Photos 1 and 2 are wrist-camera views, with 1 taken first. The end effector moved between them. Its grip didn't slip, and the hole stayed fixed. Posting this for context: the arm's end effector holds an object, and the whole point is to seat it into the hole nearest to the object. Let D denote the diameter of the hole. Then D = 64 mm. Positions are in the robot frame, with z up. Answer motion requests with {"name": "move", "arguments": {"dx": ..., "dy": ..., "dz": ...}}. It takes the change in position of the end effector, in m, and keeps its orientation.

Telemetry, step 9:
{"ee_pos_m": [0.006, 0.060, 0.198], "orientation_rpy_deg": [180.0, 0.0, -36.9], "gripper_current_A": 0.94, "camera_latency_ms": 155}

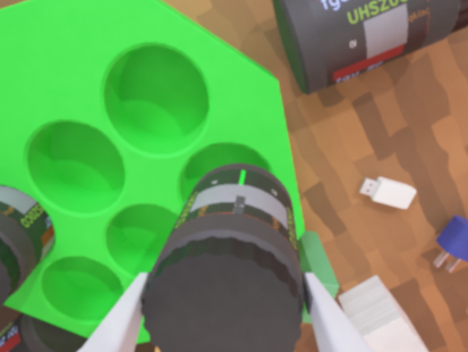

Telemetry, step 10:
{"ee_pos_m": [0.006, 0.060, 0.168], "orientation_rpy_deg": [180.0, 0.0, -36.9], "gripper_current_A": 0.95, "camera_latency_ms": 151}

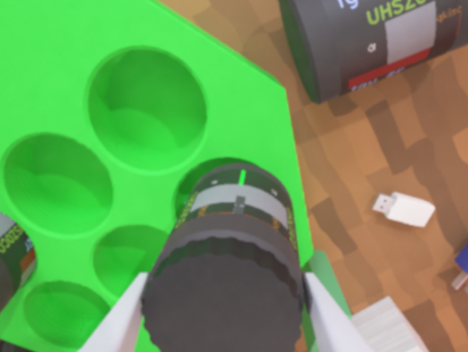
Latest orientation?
[180.0, 0.0, -36.9]
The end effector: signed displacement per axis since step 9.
[0.000, 0.000, -0.030]
